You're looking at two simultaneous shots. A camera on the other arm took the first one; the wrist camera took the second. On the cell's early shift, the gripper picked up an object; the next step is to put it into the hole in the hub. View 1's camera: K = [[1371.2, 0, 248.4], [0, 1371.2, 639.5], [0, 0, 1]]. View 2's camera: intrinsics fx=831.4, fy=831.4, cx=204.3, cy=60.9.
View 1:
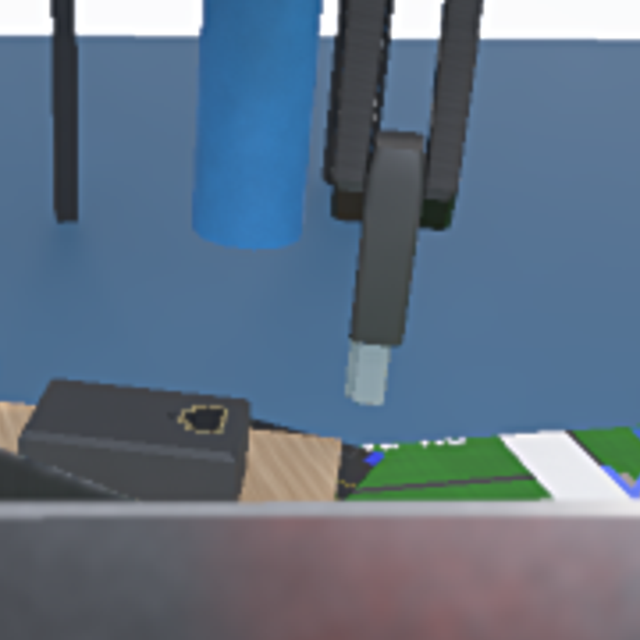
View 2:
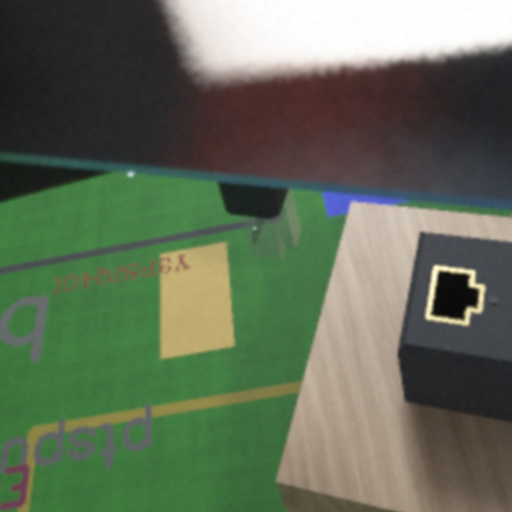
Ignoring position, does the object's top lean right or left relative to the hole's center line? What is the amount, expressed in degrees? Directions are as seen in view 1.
0°
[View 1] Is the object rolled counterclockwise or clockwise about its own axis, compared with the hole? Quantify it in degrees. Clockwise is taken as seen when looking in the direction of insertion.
0°
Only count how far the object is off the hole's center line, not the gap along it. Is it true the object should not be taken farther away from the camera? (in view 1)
No
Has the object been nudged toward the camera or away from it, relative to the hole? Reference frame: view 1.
Toward it
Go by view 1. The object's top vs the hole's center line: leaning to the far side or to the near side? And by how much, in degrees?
1° to the near side
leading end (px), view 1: [369, 393]
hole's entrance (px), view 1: [207, 419]
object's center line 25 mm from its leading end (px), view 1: [382, 288]
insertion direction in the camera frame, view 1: [-0.06, 0.82, 0.58]
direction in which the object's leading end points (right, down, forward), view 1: [-0.06, 0.81, 0.58]
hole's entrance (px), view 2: [450, 294]
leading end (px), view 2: [274, 237]
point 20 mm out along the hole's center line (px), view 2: [445, 231]
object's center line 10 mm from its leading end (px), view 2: [266, 205]
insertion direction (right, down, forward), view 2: [0.23, 0.78, 0.59]
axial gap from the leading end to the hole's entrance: 11 mm
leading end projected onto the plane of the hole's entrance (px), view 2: [282, 268]
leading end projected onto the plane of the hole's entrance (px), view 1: [363, 437]
